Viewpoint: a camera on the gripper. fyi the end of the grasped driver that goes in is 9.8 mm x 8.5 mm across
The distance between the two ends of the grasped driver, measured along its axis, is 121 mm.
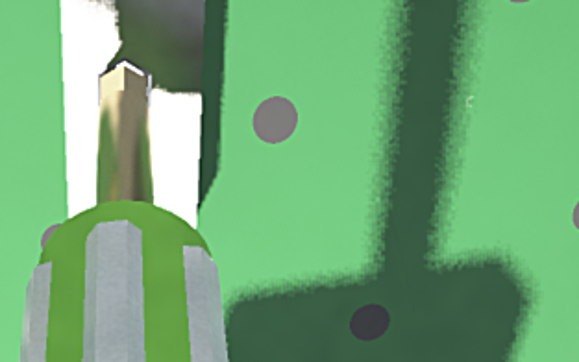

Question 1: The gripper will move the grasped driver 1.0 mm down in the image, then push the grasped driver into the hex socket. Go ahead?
No. Tilt the grasped driver's back end 13.3 degrees up in the image, pivoting on its tip. Then make that move, and guide it straight in.
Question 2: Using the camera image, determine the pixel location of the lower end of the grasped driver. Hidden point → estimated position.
(123, 89)
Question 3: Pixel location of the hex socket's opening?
(124, 91)
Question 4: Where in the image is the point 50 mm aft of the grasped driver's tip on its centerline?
(125, 246)
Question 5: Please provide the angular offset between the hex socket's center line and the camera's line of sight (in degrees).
13.1 degrees
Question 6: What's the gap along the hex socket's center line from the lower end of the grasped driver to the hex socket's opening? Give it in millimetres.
Unclear when looking along the axis: probably 0 to 18 mm. A look from the side would help.
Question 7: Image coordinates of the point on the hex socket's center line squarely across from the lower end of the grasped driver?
(124, 94)
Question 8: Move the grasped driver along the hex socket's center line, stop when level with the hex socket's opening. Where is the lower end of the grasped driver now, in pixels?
(123, 86)
